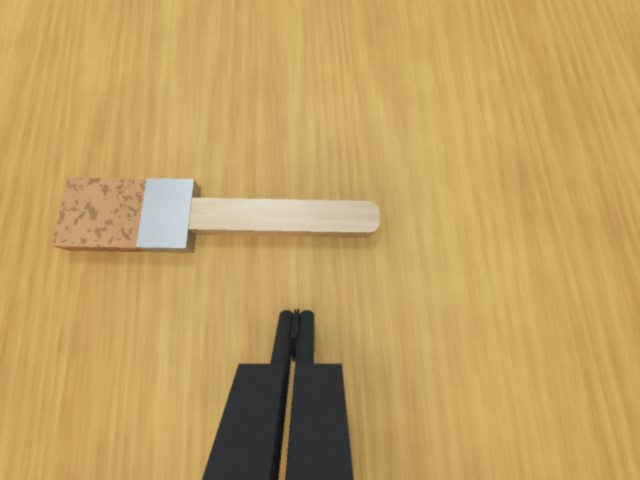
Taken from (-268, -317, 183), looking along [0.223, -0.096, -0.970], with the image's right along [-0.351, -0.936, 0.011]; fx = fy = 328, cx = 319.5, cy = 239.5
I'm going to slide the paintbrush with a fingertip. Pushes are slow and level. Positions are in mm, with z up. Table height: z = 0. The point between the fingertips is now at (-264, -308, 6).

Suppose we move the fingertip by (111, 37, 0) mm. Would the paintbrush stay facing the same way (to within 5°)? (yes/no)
no

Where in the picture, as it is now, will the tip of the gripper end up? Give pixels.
(175, 161)

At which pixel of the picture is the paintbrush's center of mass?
(196, 216)

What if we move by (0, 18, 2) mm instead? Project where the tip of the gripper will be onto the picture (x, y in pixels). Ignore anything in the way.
(263, 333)
